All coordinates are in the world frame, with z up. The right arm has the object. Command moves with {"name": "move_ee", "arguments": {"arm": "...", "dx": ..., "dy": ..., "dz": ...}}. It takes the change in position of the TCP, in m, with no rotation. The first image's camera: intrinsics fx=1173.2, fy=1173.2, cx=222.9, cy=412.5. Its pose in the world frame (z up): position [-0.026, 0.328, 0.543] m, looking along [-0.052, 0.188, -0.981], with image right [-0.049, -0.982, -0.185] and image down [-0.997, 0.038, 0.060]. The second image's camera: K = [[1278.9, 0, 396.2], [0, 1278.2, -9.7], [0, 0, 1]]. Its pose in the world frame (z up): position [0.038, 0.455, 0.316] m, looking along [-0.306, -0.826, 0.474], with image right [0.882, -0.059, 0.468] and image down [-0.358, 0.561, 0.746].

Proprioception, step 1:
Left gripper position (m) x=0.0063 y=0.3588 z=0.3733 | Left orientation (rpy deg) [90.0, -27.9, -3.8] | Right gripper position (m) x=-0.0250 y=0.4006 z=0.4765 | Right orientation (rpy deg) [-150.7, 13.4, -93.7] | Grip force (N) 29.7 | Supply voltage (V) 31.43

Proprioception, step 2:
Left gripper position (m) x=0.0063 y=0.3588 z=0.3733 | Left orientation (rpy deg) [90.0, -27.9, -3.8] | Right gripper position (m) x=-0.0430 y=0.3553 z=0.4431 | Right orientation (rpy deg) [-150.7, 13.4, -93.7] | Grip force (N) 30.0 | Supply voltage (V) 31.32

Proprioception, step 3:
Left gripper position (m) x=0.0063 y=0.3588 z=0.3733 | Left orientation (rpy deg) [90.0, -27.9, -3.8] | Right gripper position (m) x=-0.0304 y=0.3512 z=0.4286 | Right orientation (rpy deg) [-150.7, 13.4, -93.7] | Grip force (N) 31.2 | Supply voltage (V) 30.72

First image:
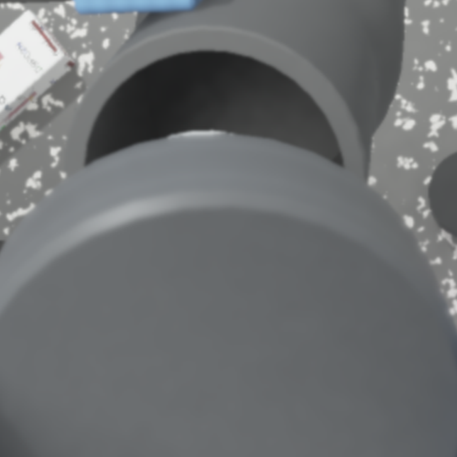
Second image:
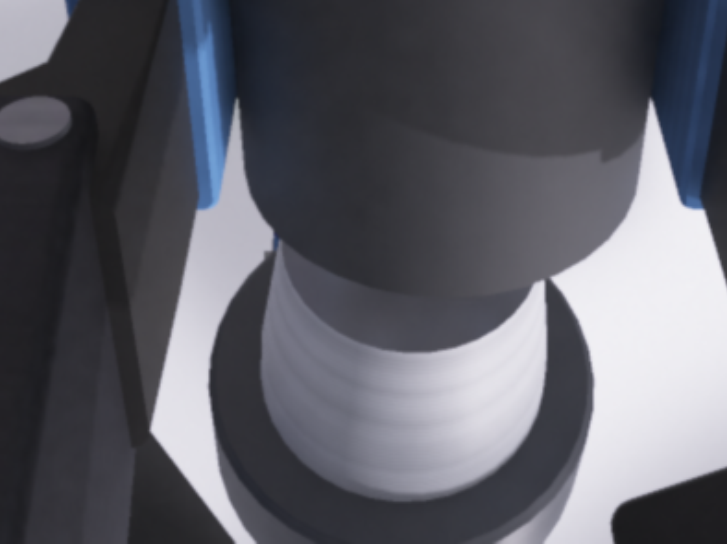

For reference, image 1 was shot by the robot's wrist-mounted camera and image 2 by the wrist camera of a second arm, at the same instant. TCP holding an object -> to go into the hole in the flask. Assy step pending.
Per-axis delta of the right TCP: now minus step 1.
x=-0.0054 y=-0.0494 z=-0.0479
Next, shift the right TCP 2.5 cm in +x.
{"name": "move_ee", "arguments": {"arm": "right", "dx": 0.0250, "dy": 0.0000, "dz": 0.0000}}
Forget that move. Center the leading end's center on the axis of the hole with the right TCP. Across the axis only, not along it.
{"name": "move_ee", "arguments": {"arm": "right", "dx": 0.0026, "dy": 0.0007, "dz": 0.0014}}
